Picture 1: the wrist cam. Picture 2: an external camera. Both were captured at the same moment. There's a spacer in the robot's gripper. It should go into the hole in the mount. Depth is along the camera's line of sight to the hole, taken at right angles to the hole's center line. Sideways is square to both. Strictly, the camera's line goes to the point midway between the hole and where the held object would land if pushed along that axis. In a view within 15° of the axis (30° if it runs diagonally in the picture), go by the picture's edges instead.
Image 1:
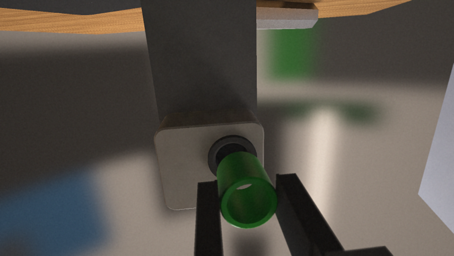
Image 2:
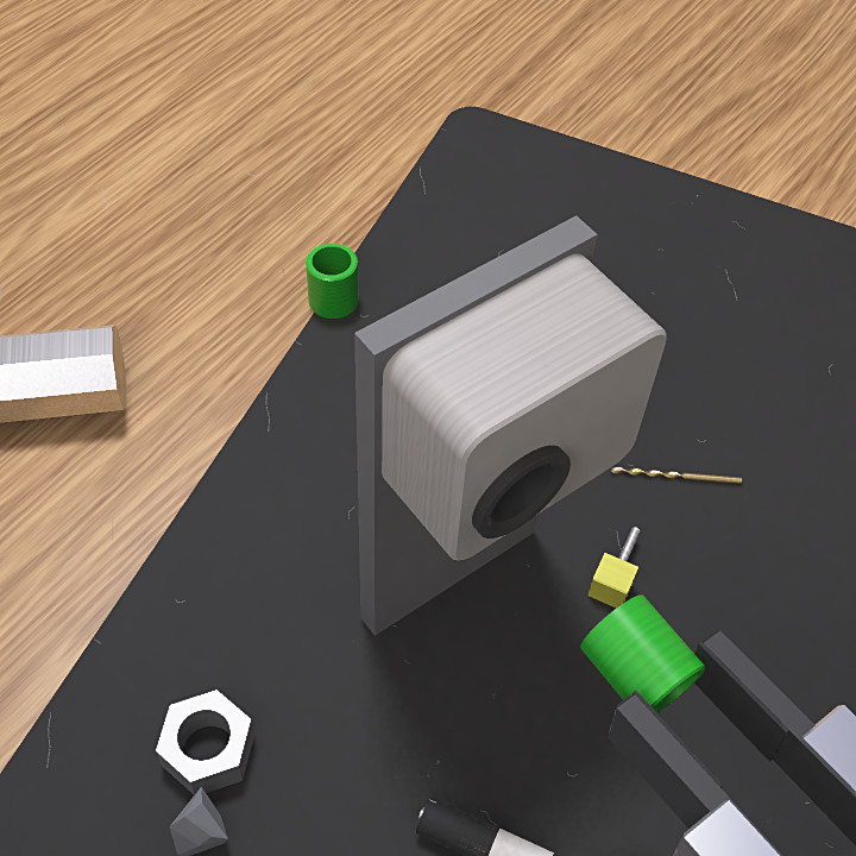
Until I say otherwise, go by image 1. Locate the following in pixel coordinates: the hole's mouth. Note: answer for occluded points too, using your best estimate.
(232, 160)

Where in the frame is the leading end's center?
(240, 173)

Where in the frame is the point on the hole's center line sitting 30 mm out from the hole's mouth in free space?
(238, 182)

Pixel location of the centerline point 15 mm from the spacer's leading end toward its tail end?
(244, 187)

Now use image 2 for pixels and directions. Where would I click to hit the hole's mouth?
(526, 497)

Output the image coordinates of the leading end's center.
(612, 622)

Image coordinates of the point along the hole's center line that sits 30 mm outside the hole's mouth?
(588, 565)

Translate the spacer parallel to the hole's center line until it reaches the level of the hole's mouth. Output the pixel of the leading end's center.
(521, 521)

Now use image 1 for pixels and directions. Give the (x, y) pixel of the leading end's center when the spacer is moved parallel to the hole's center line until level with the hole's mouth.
(231, 141)

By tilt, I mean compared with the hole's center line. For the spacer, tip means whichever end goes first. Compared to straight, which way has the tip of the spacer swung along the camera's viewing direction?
Away from the camera

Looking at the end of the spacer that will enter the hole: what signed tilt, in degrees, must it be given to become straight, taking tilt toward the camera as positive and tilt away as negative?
4°

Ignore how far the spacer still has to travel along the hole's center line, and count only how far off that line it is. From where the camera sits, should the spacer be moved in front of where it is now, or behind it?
behind

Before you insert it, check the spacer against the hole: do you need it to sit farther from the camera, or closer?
Farther

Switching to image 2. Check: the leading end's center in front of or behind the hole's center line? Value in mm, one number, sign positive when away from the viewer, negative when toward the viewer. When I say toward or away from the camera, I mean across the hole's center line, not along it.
13.9

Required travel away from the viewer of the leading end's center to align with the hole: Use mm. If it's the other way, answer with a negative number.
-13.9

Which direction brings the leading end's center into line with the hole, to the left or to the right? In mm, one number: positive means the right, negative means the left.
6.3

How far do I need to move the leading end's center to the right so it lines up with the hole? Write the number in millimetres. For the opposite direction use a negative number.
6.3

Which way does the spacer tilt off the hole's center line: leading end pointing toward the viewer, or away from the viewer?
Toward
